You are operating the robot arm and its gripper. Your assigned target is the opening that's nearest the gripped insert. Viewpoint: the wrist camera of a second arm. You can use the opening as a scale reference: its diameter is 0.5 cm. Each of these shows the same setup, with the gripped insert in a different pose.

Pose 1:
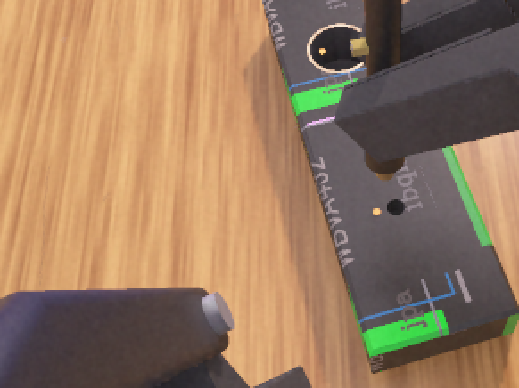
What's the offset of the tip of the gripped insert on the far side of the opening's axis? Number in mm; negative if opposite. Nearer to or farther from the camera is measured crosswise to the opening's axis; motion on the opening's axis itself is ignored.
-2.6
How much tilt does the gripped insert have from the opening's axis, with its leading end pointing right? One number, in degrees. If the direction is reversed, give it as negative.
-1
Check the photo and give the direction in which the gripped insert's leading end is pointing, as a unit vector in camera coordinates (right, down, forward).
[0.00, 0.52, 0.86]
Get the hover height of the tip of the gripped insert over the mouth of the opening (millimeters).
19.2

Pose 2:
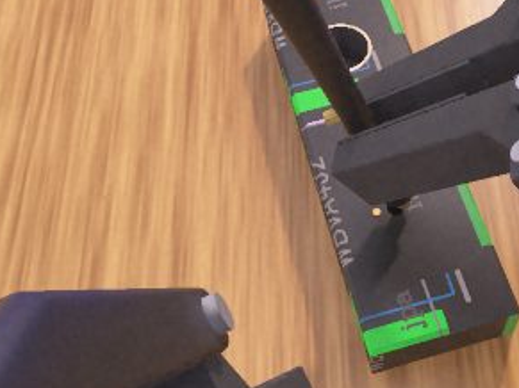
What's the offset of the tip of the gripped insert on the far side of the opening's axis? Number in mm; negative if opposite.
-0.2
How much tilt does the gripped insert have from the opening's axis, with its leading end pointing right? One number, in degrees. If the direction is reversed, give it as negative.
18
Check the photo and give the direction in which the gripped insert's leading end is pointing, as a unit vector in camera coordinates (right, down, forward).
[0.32, 0.44, 0.84]
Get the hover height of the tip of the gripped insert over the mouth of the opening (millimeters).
2.4

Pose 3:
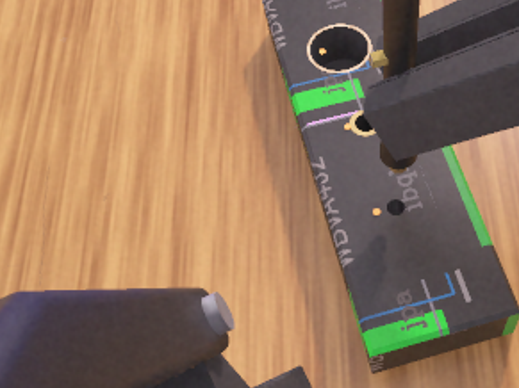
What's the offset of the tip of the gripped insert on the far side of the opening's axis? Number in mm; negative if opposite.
4.9
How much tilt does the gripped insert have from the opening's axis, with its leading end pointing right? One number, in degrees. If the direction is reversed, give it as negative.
-1
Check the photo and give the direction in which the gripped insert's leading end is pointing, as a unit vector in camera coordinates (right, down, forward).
[0.00, 0.46, 0.89]
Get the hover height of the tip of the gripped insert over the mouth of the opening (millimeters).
11.0

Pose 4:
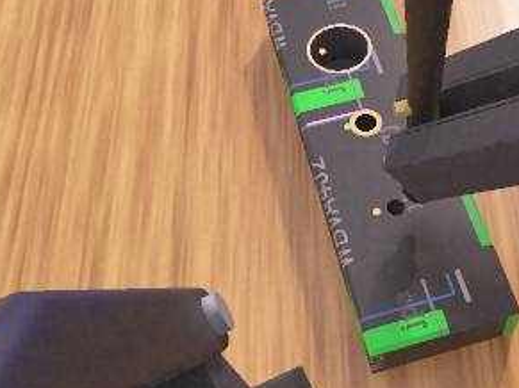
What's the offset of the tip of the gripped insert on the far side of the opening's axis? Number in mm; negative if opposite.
-1.1
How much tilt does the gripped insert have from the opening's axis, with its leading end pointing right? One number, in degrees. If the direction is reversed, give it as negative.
0
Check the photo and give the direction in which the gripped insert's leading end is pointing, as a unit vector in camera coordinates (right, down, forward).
[0.02, 0.40, 0.92]
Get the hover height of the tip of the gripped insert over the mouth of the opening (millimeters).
6.3

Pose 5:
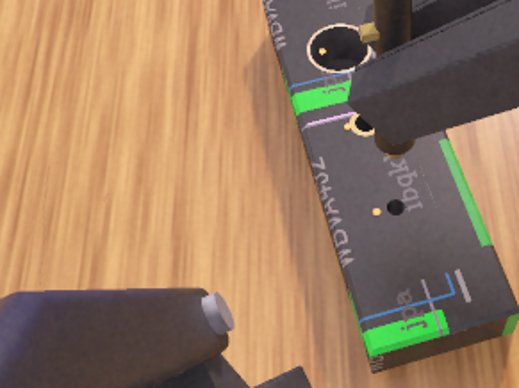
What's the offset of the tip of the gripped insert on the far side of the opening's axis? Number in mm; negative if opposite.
0.0
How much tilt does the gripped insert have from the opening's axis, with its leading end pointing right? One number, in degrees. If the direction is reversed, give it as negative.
0
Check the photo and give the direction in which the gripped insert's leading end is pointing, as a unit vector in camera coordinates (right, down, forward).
[0.02, 0.43, 0.90]
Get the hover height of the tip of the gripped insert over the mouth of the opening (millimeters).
24.2

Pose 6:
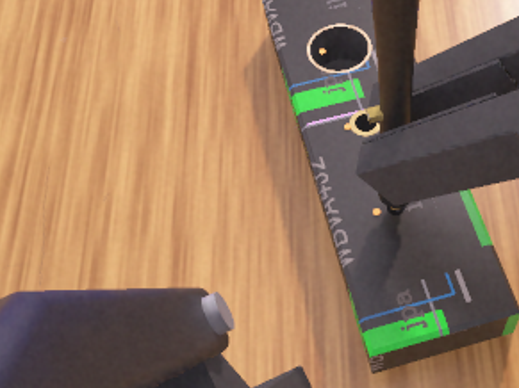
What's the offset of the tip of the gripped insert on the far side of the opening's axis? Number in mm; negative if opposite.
0.0
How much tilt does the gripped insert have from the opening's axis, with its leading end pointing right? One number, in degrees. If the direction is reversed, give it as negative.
0
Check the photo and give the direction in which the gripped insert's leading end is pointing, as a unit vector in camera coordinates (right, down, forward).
[0.01, 0.43, 0.90]
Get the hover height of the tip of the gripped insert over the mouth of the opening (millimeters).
1.6

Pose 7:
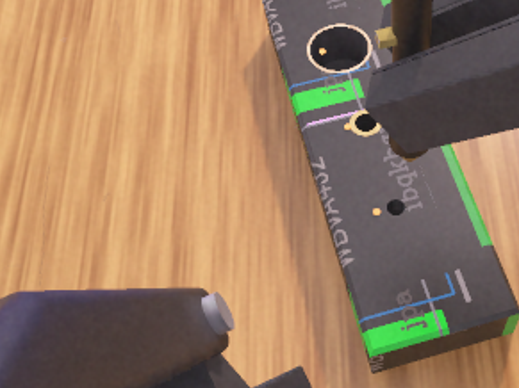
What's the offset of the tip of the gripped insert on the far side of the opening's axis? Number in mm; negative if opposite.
-3.5
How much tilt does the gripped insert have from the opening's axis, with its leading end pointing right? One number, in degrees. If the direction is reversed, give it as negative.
0
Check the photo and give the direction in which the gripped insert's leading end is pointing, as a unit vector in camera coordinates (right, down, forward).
[0.02, 0.39, 0.92]
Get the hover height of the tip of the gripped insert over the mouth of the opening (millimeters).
28.4

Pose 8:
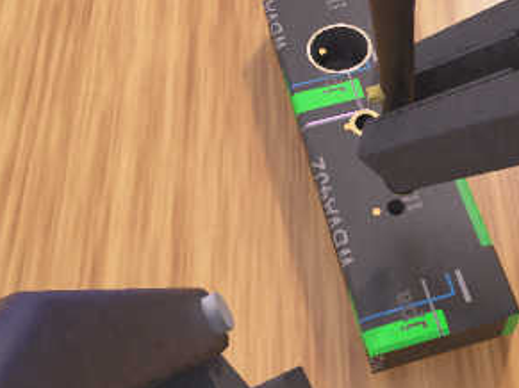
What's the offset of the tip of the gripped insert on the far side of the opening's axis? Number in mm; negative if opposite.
-2.5
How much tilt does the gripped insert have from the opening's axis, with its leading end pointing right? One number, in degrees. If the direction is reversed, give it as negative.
2
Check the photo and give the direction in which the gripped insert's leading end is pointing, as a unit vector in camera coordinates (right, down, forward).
[0.05, 0.41, 0.91]
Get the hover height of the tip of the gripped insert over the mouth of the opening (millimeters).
12.1
